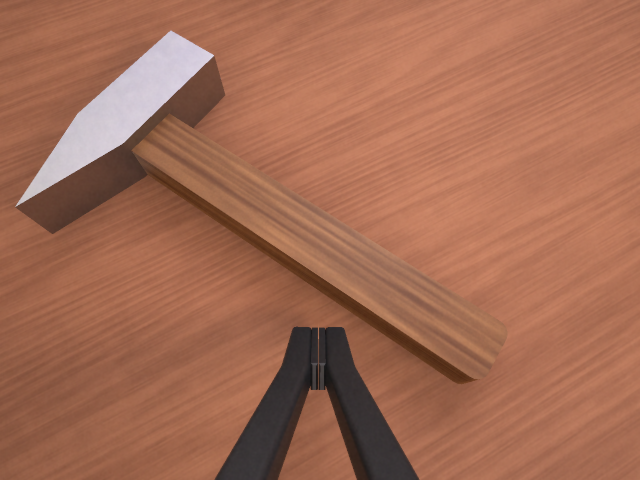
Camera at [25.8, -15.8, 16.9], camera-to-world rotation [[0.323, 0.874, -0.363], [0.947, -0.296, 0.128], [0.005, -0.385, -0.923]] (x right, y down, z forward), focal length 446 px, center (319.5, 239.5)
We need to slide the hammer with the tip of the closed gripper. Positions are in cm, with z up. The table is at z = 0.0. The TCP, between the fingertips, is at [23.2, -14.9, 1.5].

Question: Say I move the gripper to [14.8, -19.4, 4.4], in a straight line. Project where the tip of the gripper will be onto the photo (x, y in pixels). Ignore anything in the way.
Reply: [111, 129]

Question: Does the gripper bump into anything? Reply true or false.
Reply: false

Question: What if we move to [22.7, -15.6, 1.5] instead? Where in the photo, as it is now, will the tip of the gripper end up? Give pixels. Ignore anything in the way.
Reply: [292, 332]

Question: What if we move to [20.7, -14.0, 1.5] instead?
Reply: [317, 265]

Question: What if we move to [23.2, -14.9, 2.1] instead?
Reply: [318, 335]
